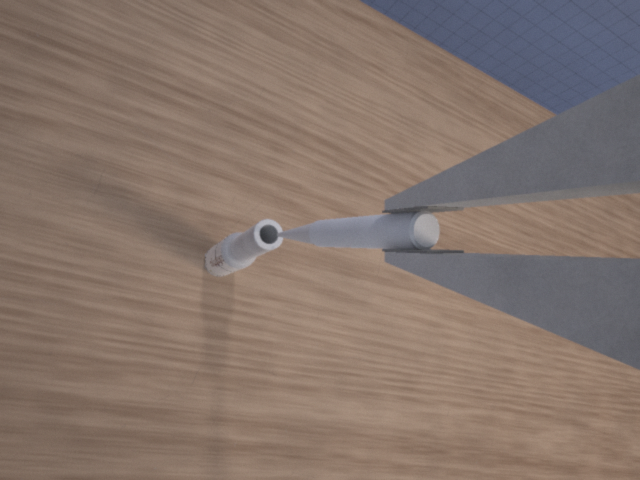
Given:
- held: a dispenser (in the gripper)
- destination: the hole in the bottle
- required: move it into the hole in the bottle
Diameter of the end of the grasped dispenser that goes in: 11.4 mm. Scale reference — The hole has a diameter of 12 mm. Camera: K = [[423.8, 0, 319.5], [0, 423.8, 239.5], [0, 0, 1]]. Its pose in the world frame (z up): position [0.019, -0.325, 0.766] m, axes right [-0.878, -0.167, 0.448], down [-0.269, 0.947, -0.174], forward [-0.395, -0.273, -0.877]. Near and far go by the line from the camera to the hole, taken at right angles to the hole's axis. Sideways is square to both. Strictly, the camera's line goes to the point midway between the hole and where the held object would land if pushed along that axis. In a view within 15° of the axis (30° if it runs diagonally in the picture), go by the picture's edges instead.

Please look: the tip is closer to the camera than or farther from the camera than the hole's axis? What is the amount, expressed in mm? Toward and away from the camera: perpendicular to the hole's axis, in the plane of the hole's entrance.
1.5 mm farther
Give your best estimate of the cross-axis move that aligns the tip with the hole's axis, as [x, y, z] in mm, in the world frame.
[3.0, -1.1, 0.0]
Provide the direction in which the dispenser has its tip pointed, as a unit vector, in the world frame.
[0.05, -0.17, -0.98]
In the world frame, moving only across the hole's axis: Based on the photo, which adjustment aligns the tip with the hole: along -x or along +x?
+x
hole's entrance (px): [269, 234]
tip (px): [278, 234]
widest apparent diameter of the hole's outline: 20 px
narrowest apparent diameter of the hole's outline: 18 px
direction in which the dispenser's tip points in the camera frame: [-0.46, 0.00, 0.89]
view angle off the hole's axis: 23 degrees
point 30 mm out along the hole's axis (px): [288, 223]
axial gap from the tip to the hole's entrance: 8.9 mm
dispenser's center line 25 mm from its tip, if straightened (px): [295, 226]
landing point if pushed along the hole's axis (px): [273, 237]
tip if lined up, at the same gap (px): [274, 231]
